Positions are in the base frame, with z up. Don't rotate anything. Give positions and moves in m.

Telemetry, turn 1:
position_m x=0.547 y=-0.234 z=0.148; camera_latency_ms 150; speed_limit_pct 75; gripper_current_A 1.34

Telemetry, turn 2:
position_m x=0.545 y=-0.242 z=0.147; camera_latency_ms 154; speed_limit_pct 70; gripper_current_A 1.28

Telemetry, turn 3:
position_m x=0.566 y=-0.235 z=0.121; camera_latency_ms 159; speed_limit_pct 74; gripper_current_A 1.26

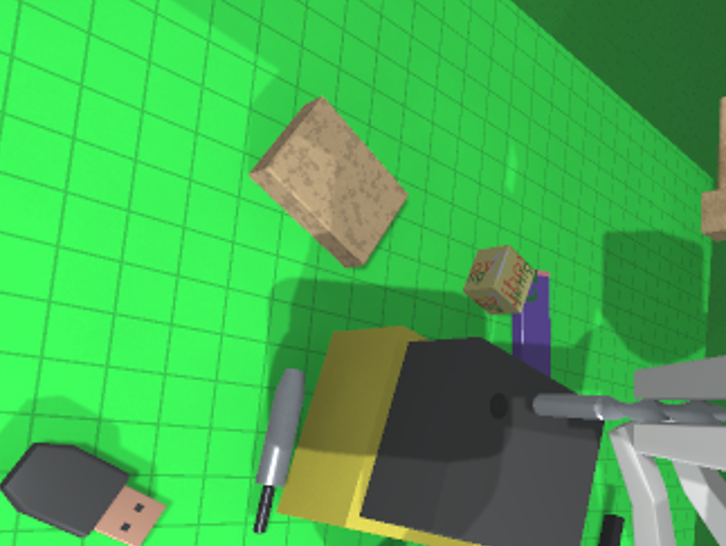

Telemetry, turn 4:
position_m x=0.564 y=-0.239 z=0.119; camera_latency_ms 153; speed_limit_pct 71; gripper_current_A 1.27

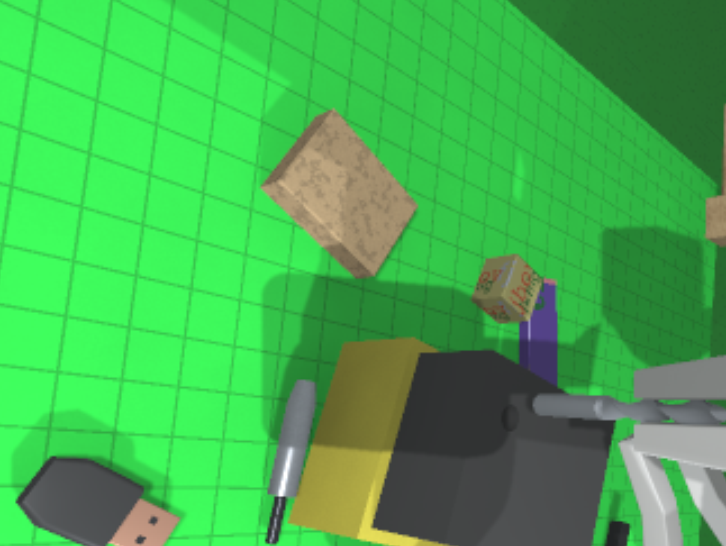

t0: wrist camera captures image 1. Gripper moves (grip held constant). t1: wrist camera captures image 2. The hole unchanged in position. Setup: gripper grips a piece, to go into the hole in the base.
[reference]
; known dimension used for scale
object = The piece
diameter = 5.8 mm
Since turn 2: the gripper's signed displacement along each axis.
x=0.019 y=0.003 z=-0.028
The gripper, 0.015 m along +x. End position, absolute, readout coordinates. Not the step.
x=0.579 y=-0.239 z=0.119
